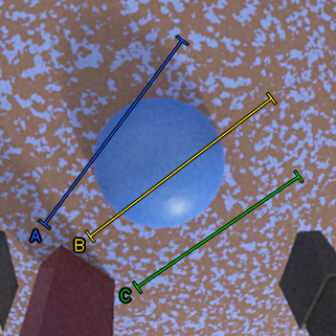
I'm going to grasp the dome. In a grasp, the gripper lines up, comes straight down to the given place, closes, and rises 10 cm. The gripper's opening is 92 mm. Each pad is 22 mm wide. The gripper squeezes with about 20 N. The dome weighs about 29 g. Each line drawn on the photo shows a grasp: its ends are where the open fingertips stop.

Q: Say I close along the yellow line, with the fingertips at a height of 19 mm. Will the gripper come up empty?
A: Yes.
